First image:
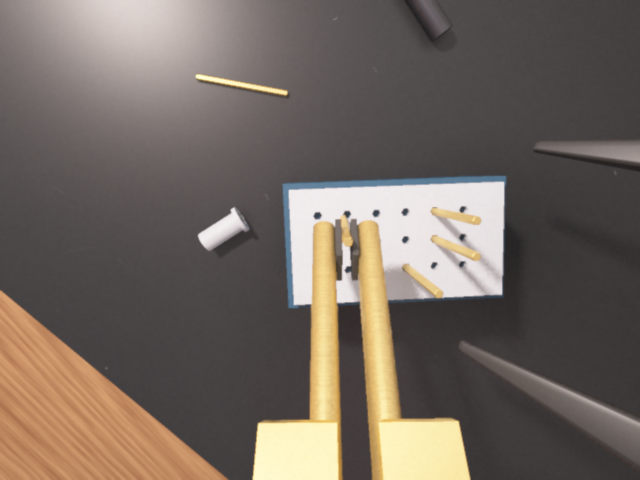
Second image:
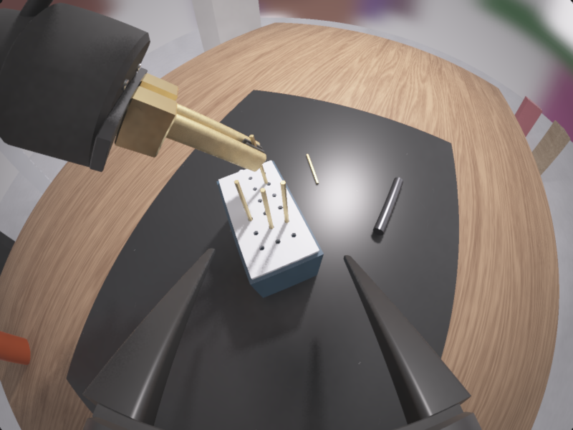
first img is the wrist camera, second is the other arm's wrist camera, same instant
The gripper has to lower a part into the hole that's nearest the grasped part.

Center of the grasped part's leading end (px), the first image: (342, 218)
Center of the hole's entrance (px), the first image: (347, 214)
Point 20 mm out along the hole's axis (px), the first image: (353, 219)
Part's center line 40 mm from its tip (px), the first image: (346, 237)
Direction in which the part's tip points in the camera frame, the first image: [0.02, -0.20, 0.98]
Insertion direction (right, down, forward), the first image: [-0.05, -0.14, 0.99]
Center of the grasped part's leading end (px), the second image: (266, 182)
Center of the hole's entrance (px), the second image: (268, 183)
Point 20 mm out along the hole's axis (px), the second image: (265, 166)
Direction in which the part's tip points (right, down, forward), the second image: [0.14, 0.53, 0.84]
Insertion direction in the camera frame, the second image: [0.05, 0.50, 0.86]
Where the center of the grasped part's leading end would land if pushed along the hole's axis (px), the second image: (266, 182)
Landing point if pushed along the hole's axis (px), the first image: (342, 218)

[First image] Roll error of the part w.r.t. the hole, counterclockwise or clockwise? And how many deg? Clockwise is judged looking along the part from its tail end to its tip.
Can't tell exactly from this view: somewhere between 20 degrees clockwise and 11 degrees counterclockwise. I'd look again from closer, or from another side.

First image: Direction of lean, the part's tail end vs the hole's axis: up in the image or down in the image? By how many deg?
Down, 4 degrees

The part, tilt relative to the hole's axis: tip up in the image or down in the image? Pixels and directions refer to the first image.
Up

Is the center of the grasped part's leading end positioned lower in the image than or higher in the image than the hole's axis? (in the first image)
Lower

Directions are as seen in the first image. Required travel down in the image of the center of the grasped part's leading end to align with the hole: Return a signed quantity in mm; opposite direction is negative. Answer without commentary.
-1

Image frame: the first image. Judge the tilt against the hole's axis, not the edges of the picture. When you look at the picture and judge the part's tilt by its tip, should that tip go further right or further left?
The tip should go further left.
